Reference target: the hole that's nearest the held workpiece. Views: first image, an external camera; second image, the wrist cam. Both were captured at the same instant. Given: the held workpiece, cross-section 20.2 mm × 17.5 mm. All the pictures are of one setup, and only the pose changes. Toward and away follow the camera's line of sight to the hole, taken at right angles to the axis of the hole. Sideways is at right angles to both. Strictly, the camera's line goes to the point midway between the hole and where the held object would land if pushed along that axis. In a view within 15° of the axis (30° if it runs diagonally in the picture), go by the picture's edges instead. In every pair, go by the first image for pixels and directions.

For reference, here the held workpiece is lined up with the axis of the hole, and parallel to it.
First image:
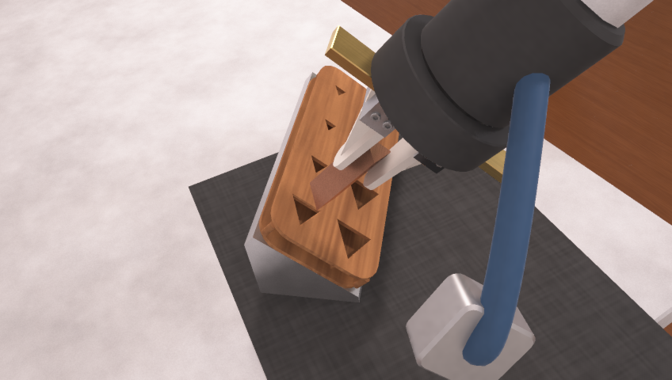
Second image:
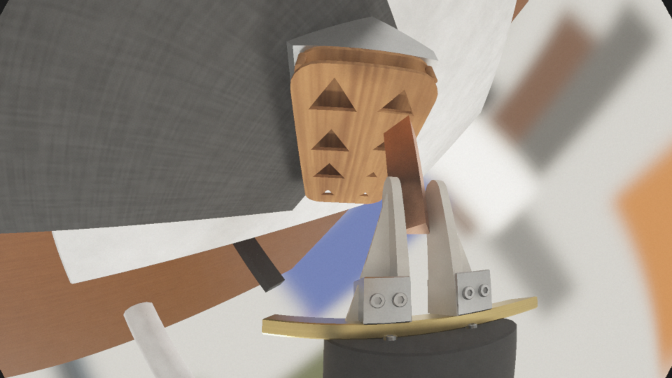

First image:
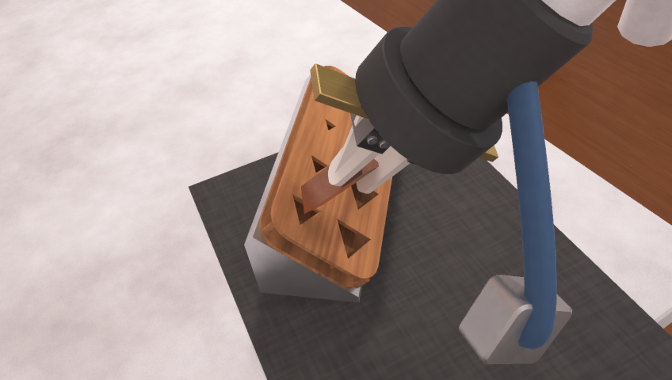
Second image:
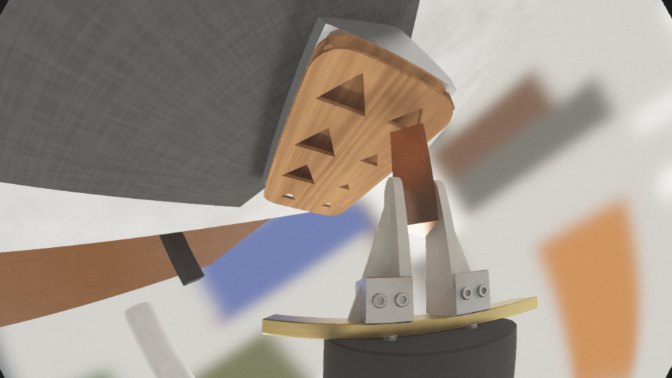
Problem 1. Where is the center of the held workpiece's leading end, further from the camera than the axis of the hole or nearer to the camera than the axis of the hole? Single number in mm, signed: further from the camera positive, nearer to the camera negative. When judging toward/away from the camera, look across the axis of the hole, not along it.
1.9
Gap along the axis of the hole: 6.8 mm

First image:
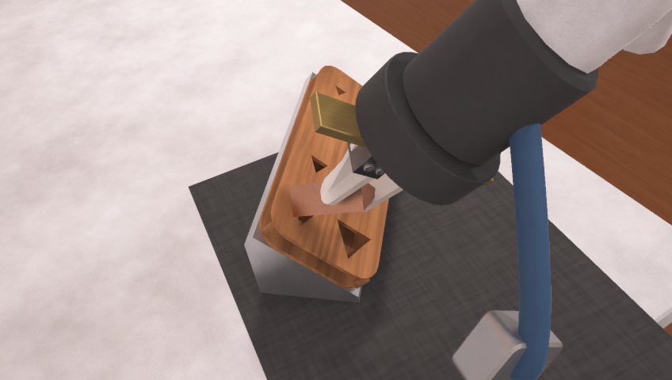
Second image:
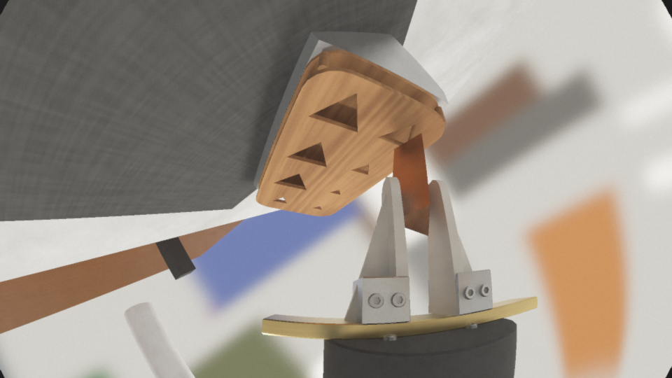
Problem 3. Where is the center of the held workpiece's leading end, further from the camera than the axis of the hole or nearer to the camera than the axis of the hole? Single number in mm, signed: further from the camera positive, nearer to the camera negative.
-3.9
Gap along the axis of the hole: 4.6 mm
